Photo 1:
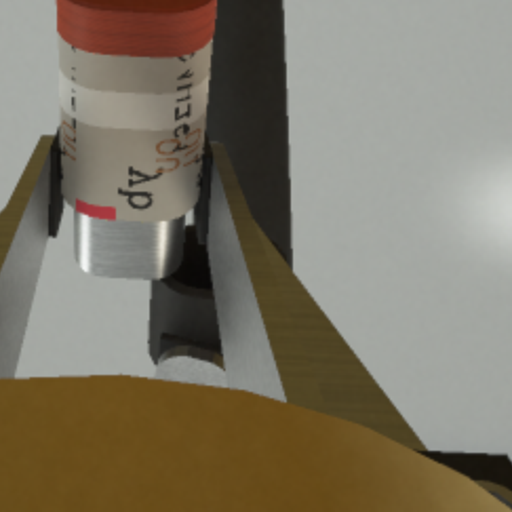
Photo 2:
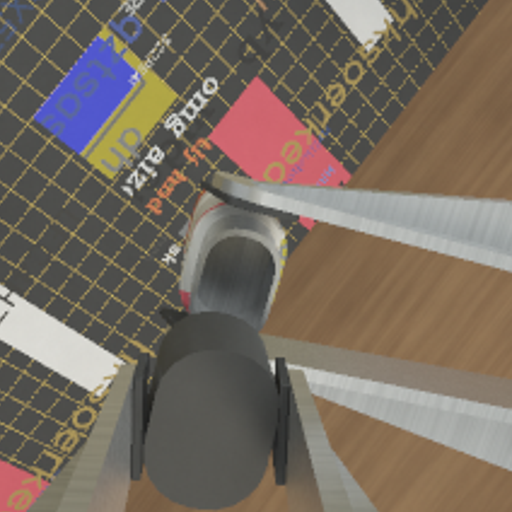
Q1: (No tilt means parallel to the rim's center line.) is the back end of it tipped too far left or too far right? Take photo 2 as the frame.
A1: right
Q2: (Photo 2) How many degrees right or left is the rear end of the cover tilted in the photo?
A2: 2° right.
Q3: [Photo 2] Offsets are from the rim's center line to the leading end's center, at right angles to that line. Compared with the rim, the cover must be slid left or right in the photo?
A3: Right
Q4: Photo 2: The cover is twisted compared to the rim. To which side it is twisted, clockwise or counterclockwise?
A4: Counterclockwise
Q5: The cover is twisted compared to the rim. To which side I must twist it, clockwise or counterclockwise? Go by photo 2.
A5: Clockwise
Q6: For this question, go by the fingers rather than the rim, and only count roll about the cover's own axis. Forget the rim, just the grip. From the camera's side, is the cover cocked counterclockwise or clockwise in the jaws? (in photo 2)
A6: clockwise
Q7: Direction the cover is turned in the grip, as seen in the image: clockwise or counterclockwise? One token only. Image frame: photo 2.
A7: clockwise
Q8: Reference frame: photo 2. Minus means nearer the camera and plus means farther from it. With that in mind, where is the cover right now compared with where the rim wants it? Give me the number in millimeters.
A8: +18 mm
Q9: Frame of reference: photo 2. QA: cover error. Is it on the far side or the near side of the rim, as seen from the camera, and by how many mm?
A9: Far side, 18 mm
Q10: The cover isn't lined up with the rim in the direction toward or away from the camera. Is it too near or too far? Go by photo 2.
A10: Too far
